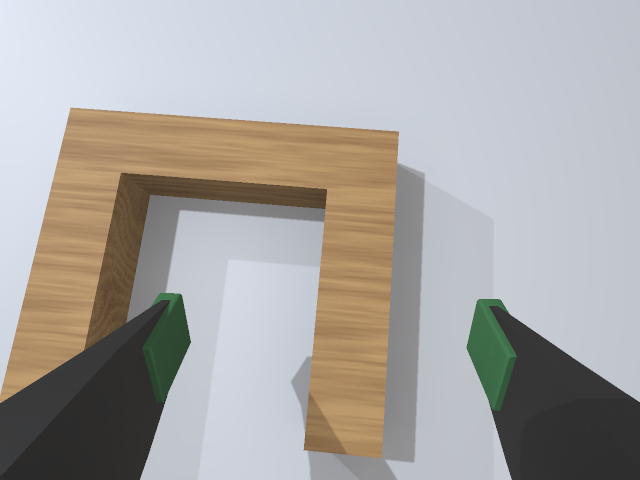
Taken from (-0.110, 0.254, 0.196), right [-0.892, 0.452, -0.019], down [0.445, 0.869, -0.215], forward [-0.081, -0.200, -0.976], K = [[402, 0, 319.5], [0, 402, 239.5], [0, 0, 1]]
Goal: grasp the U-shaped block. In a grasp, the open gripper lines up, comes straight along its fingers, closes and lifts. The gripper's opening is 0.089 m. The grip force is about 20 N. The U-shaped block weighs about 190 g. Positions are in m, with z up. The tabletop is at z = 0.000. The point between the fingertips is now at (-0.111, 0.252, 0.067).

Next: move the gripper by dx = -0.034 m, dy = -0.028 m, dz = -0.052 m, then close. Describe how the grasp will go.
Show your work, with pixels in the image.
Open fingertips: (269, 234) and (462, 236)
Their height above the table: 0.015 m
Way in: clear.
The fingers overlap it by 0.027 m from their tips.
Width at the pads: 0.031 m
Once gripped, the pads press on it head-on.
Weight: about 190 g
Center of mass: (224, 241)
The pads can hold that.
Answer: It's held firmly, and lifts cleanly.

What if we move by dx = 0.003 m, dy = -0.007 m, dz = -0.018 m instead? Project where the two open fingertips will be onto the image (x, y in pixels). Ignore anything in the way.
(188, 304) and (435, 309)

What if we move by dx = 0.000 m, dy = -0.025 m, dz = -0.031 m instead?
(189, 265) and (411, 268)

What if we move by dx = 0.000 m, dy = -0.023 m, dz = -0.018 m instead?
(179, 264) and (421, 267)

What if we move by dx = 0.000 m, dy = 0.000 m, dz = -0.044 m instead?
(222, 321) and (434, 325)

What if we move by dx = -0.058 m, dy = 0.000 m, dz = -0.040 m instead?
(345, 257) and (557, 261)

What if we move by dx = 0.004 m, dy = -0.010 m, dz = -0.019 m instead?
(185, 299) and (429, 304)

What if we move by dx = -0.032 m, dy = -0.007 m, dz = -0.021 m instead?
(277, 264) and (515, 268)

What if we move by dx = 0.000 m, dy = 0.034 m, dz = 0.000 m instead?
(230, 421) and (531, 428)
